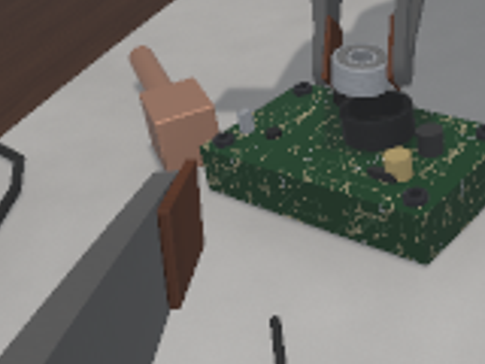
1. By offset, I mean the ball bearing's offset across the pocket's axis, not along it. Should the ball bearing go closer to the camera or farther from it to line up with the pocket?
Farther
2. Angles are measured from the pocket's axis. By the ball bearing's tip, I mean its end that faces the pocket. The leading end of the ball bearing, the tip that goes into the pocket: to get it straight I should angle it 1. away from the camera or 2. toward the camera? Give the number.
2
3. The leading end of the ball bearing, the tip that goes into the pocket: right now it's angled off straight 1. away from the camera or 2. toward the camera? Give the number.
1
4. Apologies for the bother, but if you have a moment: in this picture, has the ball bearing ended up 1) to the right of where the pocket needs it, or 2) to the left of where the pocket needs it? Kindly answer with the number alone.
2
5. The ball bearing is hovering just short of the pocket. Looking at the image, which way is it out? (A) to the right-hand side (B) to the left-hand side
B
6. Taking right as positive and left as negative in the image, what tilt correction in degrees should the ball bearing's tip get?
8°
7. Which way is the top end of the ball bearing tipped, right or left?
It's tipped right.
